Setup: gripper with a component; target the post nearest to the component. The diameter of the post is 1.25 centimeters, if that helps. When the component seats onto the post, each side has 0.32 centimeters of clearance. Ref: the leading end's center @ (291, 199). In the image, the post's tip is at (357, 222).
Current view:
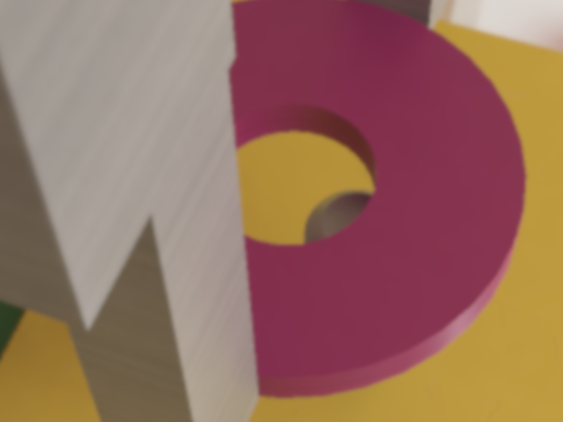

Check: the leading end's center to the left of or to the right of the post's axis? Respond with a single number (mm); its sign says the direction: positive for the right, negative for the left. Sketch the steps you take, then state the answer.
Leading end at (291, 199), post at (357, 222)
Gap along the axis ≈ 3.7 mm
Pushed straight on, it lands at (292, 219)
Its miss has a component of 65.7 px to the left
Scale that way ≈ 8.62 px/mm
Offset = 65.7 / 8.62 = 7.6 mm
Answer: -7.6
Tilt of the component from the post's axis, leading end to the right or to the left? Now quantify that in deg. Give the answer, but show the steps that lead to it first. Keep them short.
Leading end at (291, 199)
10 mm back along its center line: (289, 141)
If it were straight, that would be at (289, 141)
The difference has a component of 0.0 px to the left
At about 9.41 px/mm, that's 0.0 / 9.41 = 0.0 mm
Its back end leans asin(0.0 / 10) = 0° that way
Answer: 0 degrees
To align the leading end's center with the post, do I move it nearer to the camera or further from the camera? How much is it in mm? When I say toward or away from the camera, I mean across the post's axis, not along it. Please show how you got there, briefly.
Leading end at (291, 199), post at (357, 222)
Gap along the axis ≈ 3.7 mm
Pushed straight on, it lands at (292, 219)
Its miss has a component of 3.8 px further from the camera
Scale that way ≈ 7.17 px/mm
Offset = 3.8 / 7.17 = 0.5 mm
Answer: nearer, 0.5 mm
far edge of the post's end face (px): (357, 192)
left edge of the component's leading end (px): (67, 200)
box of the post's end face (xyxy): [321, 192, 394, 253]
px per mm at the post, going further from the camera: 7.2
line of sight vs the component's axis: 37 degrees
